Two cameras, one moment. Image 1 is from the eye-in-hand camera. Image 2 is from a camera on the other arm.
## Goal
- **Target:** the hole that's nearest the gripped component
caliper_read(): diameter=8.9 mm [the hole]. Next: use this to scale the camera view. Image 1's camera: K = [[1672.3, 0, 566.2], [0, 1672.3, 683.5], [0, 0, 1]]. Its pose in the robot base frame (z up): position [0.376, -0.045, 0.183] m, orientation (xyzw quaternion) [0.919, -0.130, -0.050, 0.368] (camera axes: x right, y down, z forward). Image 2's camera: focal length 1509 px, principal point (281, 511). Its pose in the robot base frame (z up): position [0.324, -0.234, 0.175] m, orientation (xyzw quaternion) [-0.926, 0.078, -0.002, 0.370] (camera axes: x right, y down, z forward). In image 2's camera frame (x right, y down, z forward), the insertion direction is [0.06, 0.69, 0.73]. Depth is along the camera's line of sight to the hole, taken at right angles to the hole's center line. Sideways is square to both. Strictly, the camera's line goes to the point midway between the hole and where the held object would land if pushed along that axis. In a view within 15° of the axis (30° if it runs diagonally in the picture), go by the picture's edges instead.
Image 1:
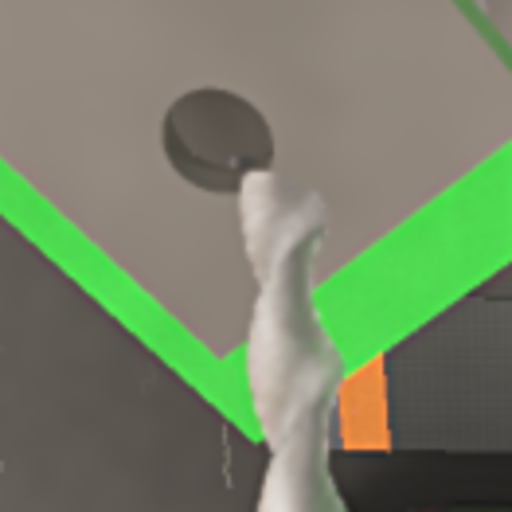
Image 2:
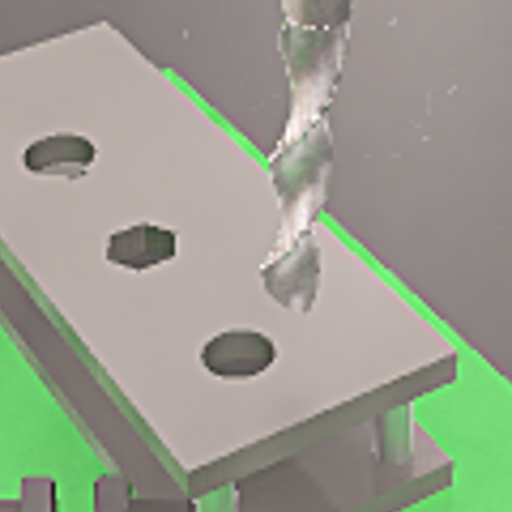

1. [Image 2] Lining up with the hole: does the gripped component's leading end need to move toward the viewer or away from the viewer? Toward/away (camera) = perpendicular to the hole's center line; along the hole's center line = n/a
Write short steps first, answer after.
Image 2: leading end at (287, 295), hole at (238, 353)
Image 1: leading end at (284, 194), hole at (217, 142)
Let g be the gap along the axis, d the offset away from image 2's camera, and s the offset to the right in image 2
s ≈ 6.3 mm
In image 2 it looks 6.1 mm out along the axis: 0.76 g + 0.65 d - 0.01 s = 6.1
In image 1 it looks 1.7 mm out along the axis: 0.47 g - 0.72 d - 0.51 s = 1.7
Solving: g = 8.9 mm, d = -1.0 mm
So: Away
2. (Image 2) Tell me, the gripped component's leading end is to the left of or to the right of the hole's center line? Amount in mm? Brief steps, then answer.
Leading end at (287, 295), hole at (238, 353)
Gap along the axis ≈ 9.0 mm
Pushed straight in, it lands at (291, 355)
Its miss has a component of 52.9 px to the right
Scale that way ≈ 8.35 px/mm
Offset = 52.9 / 8.35 = 6.3 mm
So: 6.3 mm right
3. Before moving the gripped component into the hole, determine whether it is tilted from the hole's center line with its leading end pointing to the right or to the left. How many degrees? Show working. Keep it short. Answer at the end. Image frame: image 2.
Leading end at (287, 295)
30 mm back along its center line: (308, 95)
If it were straight, that would be at (271, 60)
The difference has a component of 32.1 px to the right
At about 10.04 px/mm, that's 32.1 / 10.04 = 3.2 mm
Its tail end leans asin(3.2 / 30) = 6° that way, so its leading end points to the left
So: 6° left
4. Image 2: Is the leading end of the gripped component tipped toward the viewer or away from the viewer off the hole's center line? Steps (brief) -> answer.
If it were straight, the gripped component would be seen about 52° from end-on
It's seen about 41° from end-on
Its tail end leans 52 - 41 = 11° toward the viewer, so its leading end points away from the viewer
So: Away
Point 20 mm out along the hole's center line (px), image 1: (176, 271)
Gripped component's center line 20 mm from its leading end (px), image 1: (297, 375)
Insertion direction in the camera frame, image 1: [0.00, -0.69, 0.72]
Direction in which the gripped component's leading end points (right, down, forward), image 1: [-0.14, -0.79, 0.59]
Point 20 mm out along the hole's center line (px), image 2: (224, 215)
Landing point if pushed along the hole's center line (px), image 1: (298, 139)
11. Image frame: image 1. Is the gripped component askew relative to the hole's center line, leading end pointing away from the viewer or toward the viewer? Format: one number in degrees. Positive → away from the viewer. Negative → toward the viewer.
-6
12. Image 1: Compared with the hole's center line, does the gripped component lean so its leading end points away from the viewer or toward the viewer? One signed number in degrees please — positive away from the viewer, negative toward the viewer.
-6
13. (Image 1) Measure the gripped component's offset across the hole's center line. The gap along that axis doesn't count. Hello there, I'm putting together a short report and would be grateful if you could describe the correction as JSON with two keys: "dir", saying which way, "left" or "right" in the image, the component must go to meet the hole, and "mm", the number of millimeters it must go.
{"dir": "left", "mm": 5.9}
